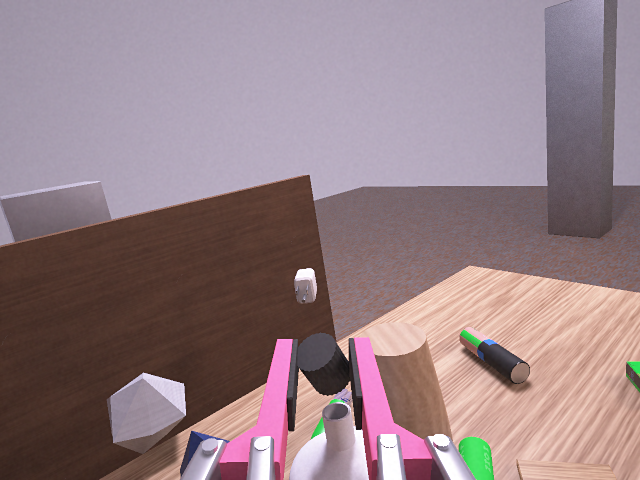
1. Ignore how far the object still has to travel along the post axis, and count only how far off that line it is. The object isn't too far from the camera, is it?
Yes, it is.
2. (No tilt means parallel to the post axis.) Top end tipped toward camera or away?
toward
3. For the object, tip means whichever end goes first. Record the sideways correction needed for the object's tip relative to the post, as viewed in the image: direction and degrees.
Left, 17°
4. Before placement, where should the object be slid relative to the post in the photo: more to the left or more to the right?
It should be slid more to the left.
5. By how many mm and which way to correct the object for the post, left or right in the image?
0.9 mm left
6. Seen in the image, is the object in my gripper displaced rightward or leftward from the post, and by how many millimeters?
Rightward, 0.9 mm
